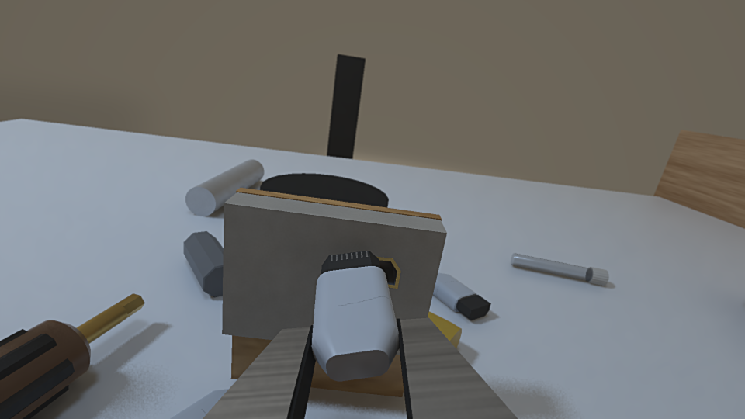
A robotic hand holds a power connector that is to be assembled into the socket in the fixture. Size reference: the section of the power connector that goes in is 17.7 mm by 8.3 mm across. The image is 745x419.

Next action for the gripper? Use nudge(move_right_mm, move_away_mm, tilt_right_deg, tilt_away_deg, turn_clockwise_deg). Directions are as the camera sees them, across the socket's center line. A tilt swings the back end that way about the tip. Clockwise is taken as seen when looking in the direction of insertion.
nudge(6.5, 6.0, -5, -3, 13)
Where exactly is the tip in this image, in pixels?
(350, 263)
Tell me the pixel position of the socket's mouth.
(370, 270)
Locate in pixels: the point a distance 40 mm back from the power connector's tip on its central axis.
(357, 362)
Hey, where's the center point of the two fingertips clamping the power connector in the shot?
(356, 333)
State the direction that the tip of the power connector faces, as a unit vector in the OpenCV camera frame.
[-0.09, -0.39, 0.92]
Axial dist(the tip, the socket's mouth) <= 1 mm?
No
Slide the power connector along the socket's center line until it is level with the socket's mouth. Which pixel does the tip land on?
(351, 253)
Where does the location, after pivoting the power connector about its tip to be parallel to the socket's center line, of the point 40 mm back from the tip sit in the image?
(340, 353)
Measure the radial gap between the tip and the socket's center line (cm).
0.88 cm
